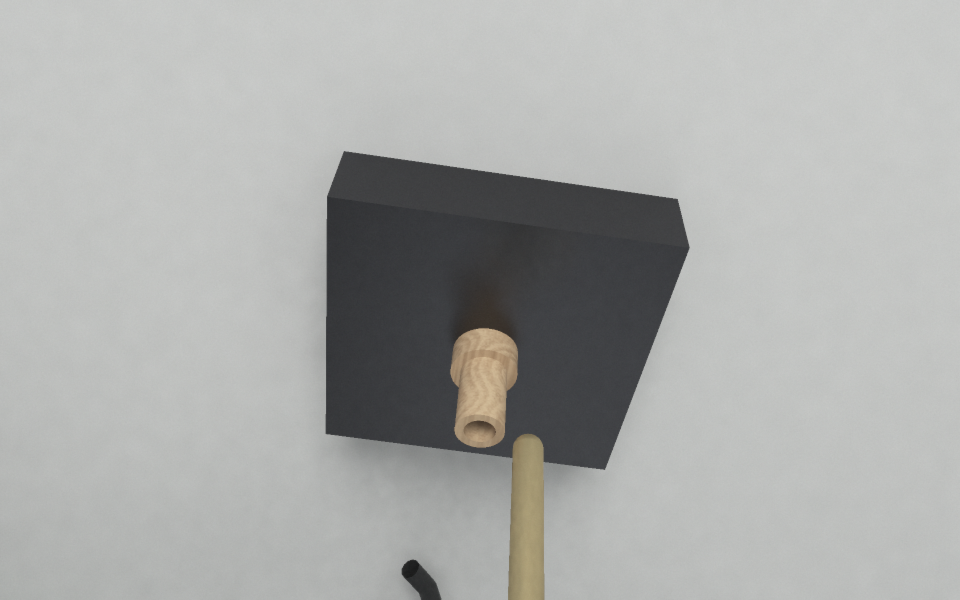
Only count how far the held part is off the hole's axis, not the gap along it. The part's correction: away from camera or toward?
Away from the camera.
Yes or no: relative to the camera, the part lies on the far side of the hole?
No
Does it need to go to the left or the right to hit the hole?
left
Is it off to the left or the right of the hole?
right
